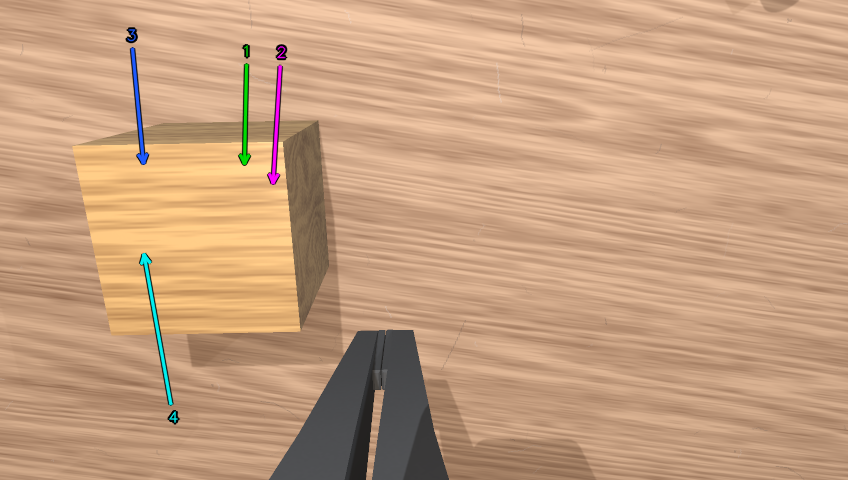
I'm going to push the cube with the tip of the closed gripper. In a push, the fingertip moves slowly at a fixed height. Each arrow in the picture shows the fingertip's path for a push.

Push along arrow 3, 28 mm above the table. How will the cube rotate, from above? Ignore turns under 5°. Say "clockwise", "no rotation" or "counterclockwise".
counterclockwise
